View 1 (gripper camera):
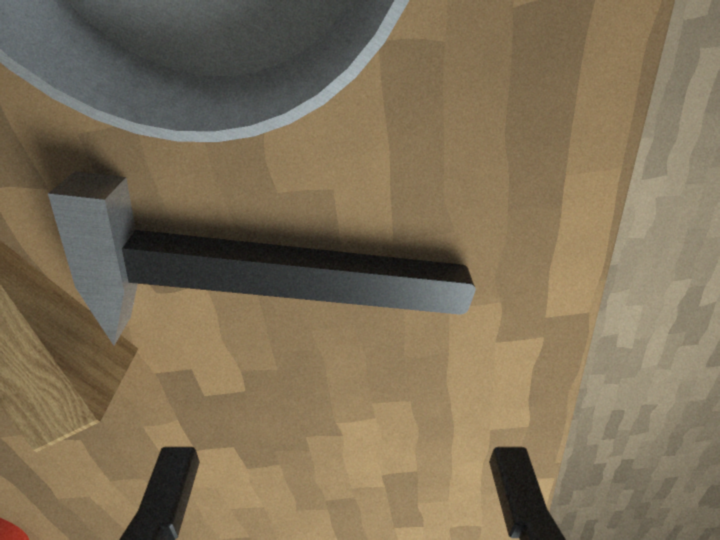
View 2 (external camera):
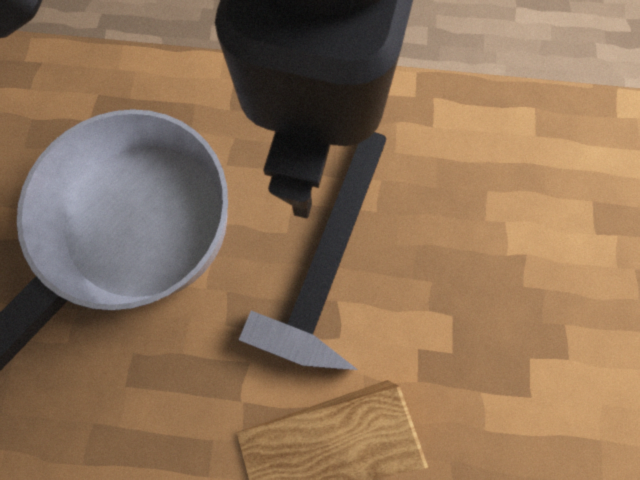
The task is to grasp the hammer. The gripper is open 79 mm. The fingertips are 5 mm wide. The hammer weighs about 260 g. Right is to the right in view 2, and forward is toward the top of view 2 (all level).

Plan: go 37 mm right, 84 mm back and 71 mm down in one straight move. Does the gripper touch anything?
No.
